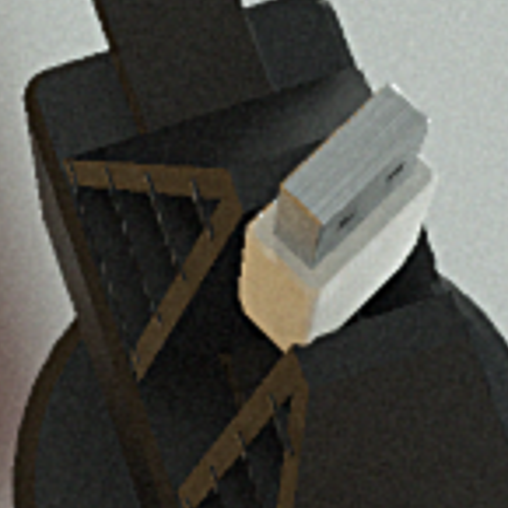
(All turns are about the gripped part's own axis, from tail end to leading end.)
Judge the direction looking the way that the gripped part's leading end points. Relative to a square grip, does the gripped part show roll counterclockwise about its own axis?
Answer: No
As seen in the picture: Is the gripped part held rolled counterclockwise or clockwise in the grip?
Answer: Counterclockwise
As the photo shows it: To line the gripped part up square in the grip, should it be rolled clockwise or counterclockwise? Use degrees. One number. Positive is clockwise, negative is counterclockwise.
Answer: 26
